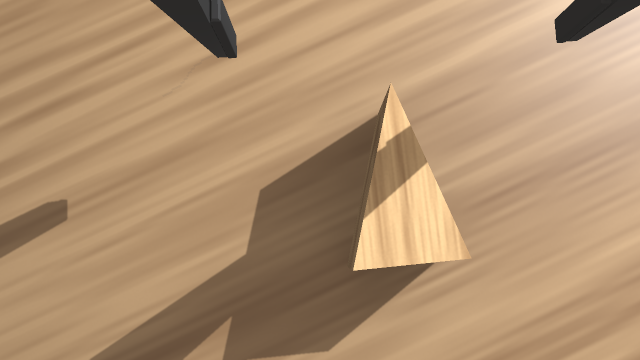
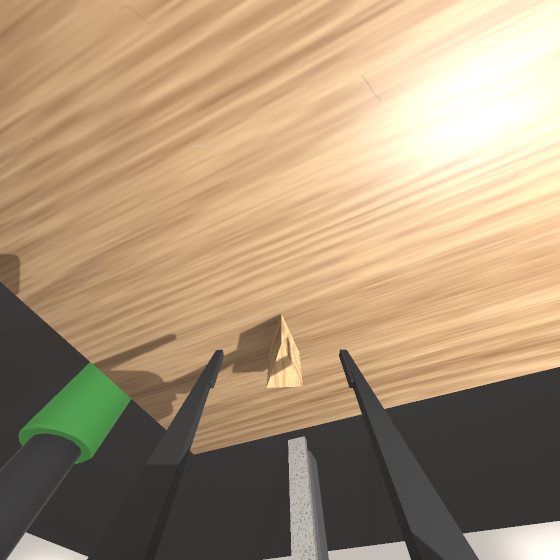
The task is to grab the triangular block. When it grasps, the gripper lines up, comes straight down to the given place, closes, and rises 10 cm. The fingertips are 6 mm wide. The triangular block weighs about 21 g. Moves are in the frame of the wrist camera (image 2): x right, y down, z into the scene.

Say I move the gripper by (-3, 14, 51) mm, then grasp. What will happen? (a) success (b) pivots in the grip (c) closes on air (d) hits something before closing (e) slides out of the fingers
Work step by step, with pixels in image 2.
Open fingertips: (234, 348) and (321, 348)
Their height above the table: 18 mm
Way in: clear.
The fingers overlap it by 23 mm from their tips.
Width at the pads: 18 mm
Once gripped, the pads press on it about 20° from head-on.
Weight: about 21 g
Center of mass: (283, 355), 6 mm horizontally from the middle of where it's gripped
The pads can hold that.
Answer: a

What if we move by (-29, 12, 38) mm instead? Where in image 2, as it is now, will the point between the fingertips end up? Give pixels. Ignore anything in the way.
(248, 351)

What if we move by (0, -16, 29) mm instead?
(281, 321)

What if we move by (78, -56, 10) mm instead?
(384, 273)

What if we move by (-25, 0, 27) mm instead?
(250, 341)

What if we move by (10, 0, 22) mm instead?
(293, 343)

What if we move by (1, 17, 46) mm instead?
(282, 353)

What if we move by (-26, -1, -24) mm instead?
(238, 364)
